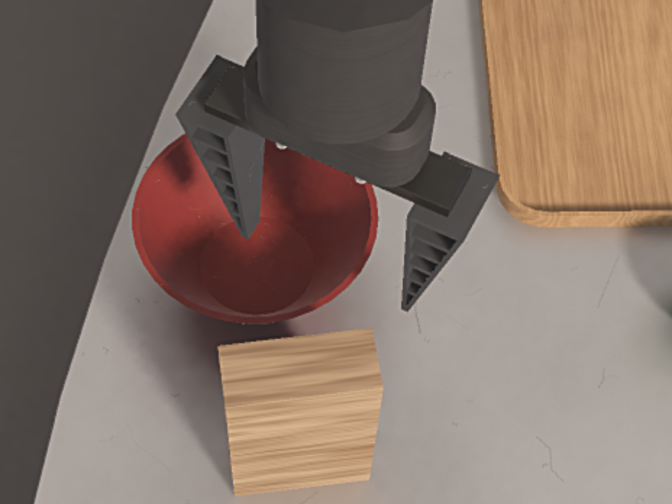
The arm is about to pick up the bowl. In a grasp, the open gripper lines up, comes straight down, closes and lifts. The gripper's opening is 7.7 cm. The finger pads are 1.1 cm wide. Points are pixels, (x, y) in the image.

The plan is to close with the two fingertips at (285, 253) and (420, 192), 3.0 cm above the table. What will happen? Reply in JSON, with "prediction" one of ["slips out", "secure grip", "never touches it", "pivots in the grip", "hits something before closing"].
{"prediction": "pivots in the grip"}
